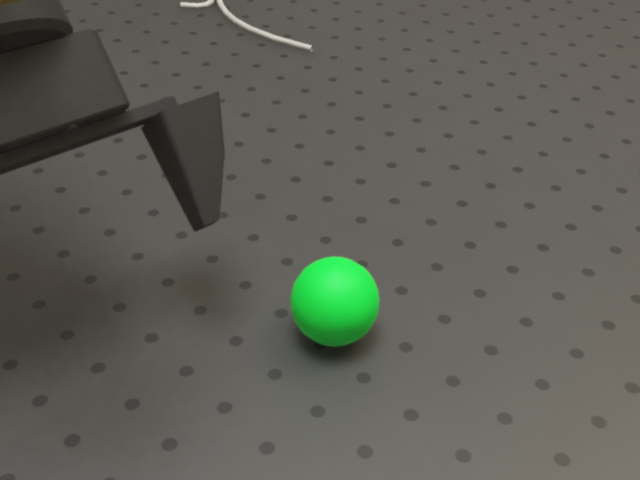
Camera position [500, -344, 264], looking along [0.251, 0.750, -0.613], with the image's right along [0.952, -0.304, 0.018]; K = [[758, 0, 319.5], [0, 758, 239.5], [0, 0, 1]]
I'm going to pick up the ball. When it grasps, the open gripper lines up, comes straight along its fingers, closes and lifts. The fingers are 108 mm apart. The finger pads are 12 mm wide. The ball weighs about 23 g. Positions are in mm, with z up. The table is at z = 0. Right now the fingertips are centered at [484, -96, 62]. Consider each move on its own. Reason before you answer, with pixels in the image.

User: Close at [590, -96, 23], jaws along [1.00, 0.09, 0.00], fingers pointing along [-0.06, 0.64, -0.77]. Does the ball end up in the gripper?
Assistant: Open fingertips: [222, 332] and [433, 273]
Their height above the table: 23 mm
Way in: clear.
The fingers overlap it by 18 mm from their tips.
Width at the pads: 40 mm
Once gripped, the pads press on it about 15° from head-on.
Weight: about 23 g
Center of mass: [334, 301]
The pads can hold that.
Answer: Yes

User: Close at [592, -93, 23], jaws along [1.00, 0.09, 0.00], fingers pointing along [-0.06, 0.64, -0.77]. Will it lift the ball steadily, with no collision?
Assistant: Open fingertips: [226, 325] and [435, 268]
Their height above the table: 23 mm
Way in: clear.
The fingers overlap it by 20 mm from their tips.
Width at the pads: 41 mm
Once gripped, the pads press on it about 15° from head-on.
Weight: about 23 g
Center of mass: [334, 301]
The pads can hold that.
Answer: Yes

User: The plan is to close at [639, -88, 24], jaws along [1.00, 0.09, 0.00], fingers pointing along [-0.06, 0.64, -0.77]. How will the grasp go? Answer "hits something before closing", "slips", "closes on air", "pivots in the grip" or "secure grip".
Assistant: Open fingertips: [323, 298] and [515, 246]
Their height above the table: 24 mm
Way in: a finger hits the ball at [334, 293].
Answer: hits something before closing

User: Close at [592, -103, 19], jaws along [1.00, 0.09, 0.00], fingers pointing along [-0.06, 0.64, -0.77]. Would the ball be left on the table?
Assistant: Open fingertips: [231, 347] and [443, 287]
Their height above the table: 19 mm
Way in: clear.
The fingers overlap it by 16 mm from their tips.
Width at the pads: 39 mm
Once gripped, the pads press on it about 20° from head-on.
Weight: about 23 g
Center of mass: [334, 301]
The pads can hold that.
Answer: No
